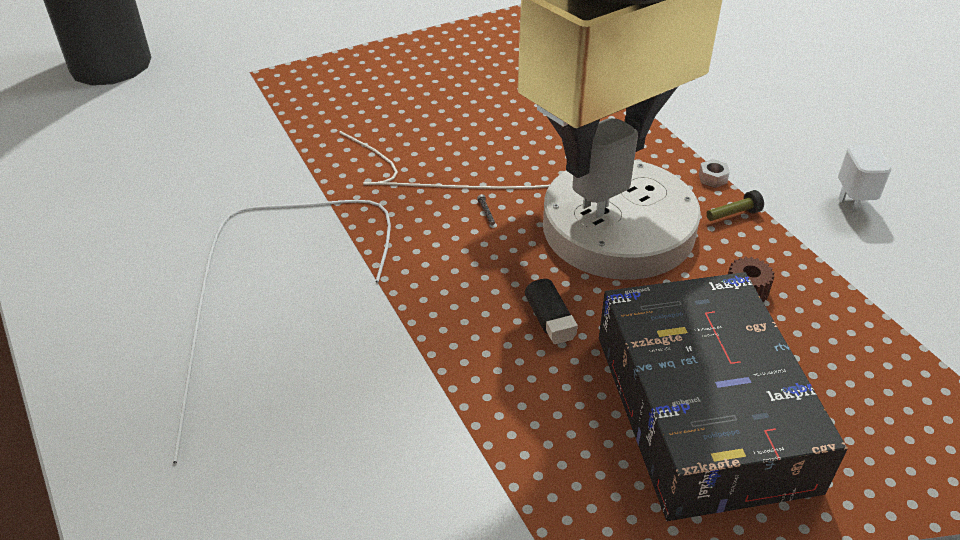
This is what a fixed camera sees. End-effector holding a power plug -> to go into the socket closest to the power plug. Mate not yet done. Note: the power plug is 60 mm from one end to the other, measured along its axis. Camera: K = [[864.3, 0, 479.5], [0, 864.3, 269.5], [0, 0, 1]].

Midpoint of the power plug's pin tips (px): x=598, y=209
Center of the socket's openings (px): x=598, y=213
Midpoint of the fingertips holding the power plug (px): x=605, y=159
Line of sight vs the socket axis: 50°
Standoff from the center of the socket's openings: 4.2 mm
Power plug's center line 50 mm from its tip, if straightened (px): x=605, y=147
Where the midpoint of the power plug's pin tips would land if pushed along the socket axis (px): x=598, y=214
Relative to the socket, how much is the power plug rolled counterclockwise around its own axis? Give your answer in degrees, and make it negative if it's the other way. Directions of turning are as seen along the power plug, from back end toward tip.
2
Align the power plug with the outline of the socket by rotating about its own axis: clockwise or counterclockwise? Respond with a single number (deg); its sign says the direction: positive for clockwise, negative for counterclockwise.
2
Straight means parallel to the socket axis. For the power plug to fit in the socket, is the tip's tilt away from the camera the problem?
No
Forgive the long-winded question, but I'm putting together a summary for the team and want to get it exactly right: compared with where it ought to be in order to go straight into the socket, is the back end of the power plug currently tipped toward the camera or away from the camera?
Away
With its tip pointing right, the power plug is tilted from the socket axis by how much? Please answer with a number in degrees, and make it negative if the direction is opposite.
0
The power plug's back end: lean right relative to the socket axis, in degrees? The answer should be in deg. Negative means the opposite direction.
0
